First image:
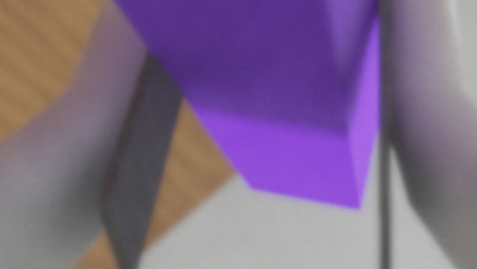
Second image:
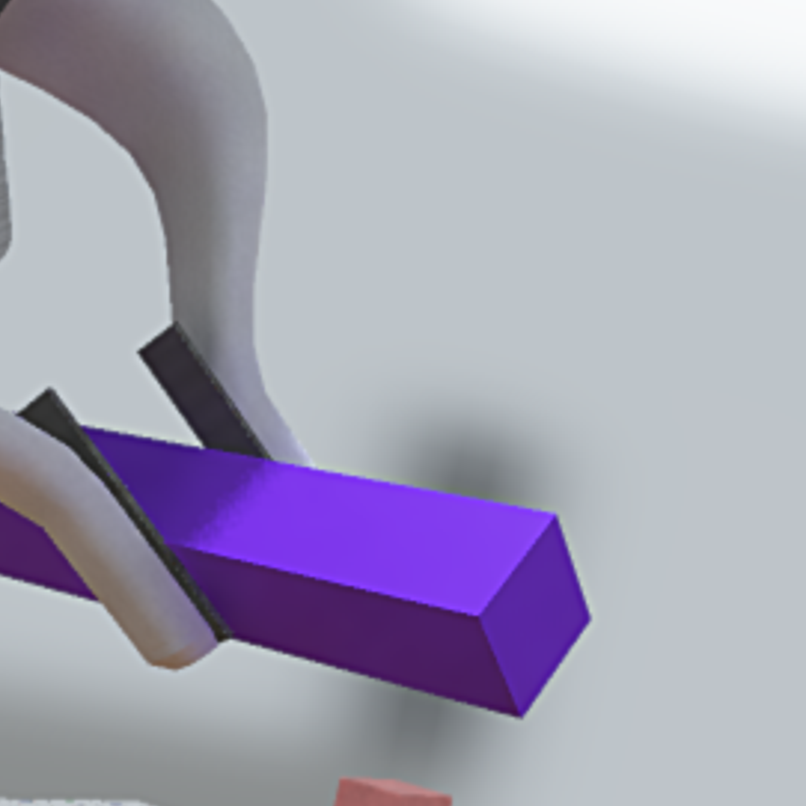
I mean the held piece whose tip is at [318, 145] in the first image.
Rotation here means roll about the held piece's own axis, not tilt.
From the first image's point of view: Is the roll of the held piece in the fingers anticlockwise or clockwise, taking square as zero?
clockwise

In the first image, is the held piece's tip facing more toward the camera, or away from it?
away

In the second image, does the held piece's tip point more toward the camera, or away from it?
toward

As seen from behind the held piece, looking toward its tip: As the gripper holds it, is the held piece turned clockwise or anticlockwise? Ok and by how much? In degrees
clockwise, 12 degrees

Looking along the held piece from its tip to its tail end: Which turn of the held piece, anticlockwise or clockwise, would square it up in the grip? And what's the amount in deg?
clockwise, 12 degrees
